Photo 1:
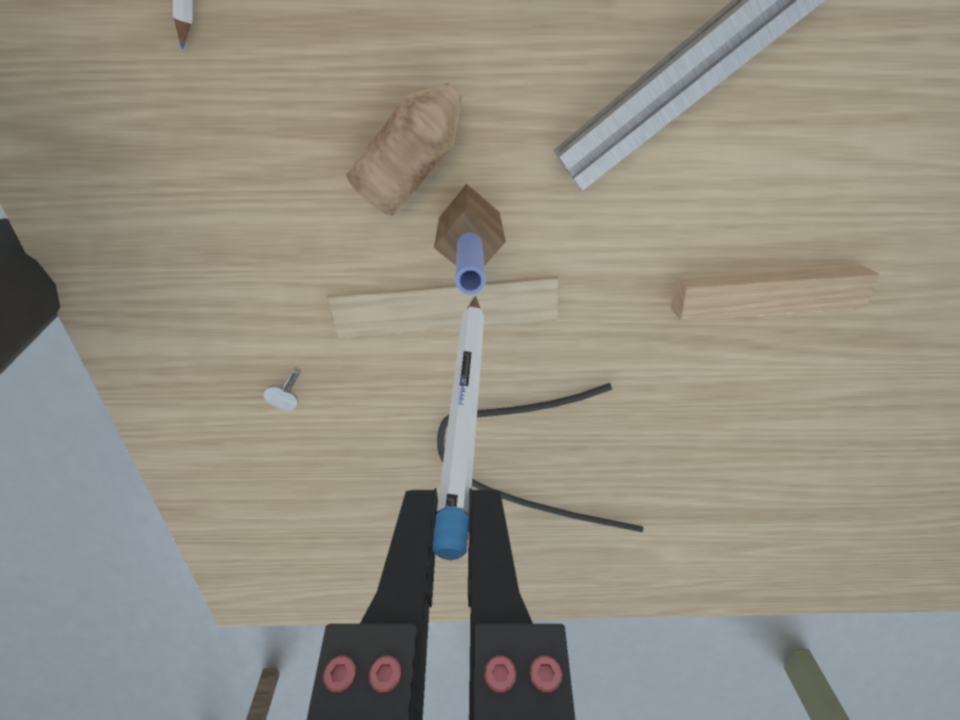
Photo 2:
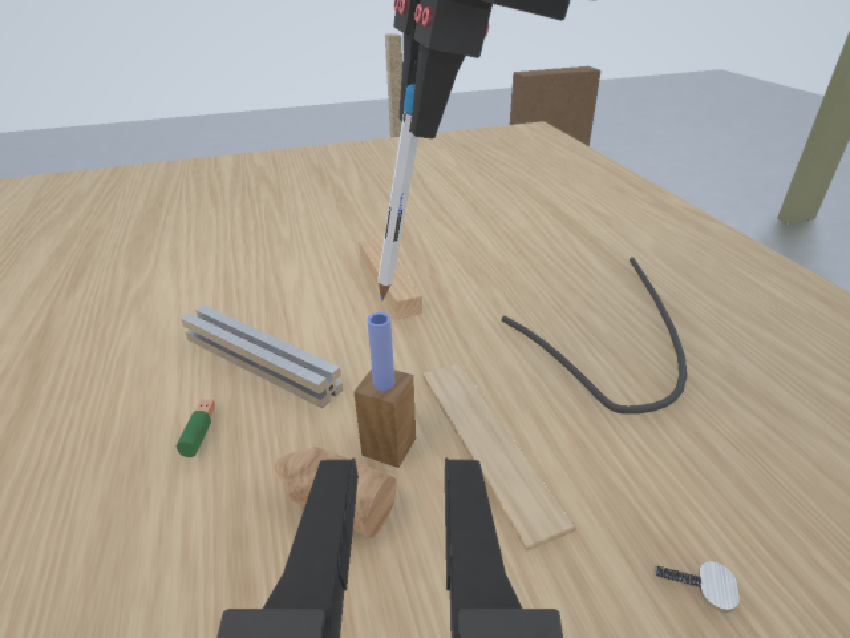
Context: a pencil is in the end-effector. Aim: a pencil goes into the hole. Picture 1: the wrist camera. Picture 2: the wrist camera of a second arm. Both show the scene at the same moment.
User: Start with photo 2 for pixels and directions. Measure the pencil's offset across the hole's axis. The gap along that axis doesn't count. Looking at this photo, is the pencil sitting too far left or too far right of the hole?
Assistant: It's sitting too far right.
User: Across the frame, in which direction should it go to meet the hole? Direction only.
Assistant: left
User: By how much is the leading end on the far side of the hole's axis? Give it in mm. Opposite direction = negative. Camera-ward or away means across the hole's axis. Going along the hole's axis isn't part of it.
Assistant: 2.2
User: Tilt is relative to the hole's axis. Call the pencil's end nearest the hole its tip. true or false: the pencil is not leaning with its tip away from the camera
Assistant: false
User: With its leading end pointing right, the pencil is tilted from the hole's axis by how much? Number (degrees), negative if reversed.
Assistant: -11
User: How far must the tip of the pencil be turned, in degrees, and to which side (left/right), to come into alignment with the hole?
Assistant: 11 degrees, right
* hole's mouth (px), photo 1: (470, 280)
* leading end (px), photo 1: (475, 296)
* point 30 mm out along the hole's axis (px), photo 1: (471, 316)
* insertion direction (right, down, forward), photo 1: [-0.02, -0.53, 0.85]
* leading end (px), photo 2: (382, 300)
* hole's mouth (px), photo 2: (378, 318)
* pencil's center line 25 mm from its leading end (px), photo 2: (389, 255)
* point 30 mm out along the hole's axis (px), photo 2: (374, 264)
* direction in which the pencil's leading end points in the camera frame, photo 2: [-0.19, 0.80, 0.57]
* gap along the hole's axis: 9.0 mm
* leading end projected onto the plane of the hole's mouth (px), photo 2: (383, 316)
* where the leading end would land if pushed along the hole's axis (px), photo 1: (474, 286)
